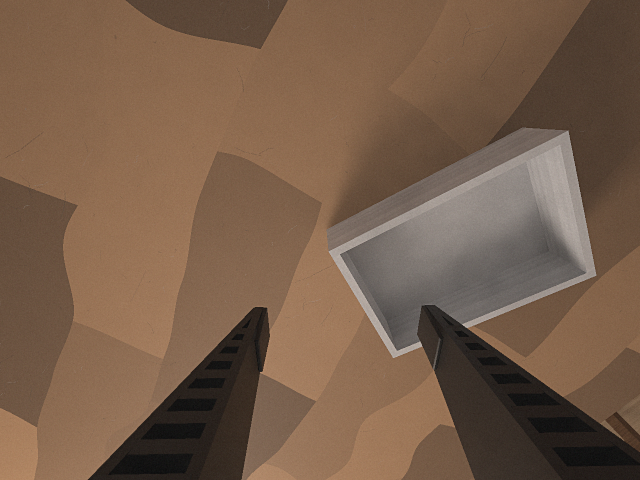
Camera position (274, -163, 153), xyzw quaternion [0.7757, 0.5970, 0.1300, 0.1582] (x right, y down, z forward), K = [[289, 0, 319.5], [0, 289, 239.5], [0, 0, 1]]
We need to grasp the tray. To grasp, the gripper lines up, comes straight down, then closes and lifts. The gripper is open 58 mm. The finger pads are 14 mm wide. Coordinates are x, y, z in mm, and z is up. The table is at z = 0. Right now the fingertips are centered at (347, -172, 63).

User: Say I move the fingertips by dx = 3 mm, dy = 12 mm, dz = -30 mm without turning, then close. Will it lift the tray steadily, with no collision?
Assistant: No.

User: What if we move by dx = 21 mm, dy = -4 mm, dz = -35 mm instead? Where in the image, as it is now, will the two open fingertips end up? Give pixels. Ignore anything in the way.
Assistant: (285, 311) and (395, 309)

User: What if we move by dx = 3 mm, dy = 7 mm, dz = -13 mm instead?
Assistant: (290, 303) and (425, 301)
